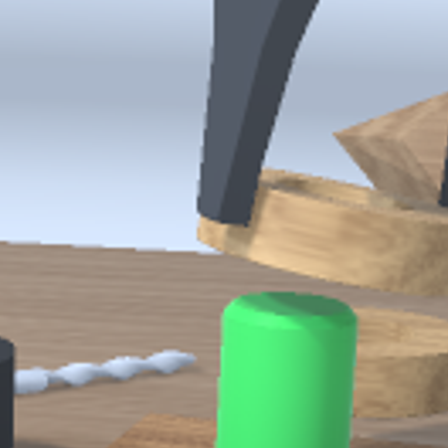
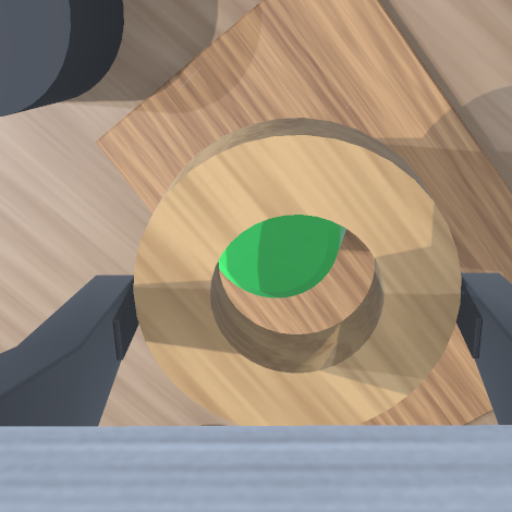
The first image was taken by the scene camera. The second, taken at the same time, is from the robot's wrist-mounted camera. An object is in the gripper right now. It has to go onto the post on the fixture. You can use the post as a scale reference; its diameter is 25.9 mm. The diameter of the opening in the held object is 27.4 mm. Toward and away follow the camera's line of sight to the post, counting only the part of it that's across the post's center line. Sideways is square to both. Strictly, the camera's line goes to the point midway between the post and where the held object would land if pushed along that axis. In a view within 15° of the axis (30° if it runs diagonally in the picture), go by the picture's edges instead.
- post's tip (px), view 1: (291, 304)
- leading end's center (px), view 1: (327, 264)
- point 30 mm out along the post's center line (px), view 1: (301, 147)
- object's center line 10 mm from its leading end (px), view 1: (339, 212)
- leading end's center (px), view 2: (296, 264)
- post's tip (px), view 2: (269, 237)
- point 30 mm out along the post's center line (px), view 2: (229, 296)
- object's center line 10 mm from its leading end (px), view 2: (296, 287)
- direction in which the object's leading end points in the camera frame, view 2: [0.01, -0.37, 0.93]
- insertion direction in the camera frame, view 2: [0.18, -0.32, 0.93]
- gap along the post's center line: 7.6 mm
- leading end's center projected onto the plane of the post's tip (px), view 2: (303, 251)
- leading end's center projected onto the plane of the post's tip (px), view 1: (325, 303)

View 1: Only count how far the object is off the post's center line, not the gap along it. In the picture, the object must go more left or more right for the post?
More left

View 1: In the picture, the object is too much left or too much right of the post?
Too much right

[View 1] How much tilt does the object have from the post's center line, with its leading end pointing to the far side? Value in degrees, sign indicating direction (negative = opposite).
-4.3

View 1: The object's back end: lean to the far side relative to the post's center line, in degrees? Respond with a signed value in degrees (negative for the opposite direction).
4.3

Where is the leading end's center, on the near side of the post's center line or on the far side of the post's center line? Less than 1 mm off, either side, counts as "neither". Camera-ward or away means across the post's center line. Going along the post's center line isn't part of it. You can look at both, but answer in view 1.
far side

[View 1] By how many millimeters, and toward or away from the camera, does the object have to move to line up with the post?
2.3 mm toward the camera.

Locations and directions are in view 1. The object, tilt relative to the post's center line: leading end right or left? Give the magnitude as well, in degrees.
left, 8.9°

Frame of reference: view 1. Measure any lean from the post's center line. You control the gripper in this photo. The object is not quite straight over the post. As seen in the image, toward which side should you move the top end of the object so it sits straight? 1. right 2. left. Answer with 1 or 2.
2

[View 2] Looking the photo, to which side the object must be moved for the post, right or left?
Left

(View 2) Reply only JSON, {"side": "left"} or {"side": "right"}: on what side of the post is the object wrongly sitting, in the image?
{"side": "right"}
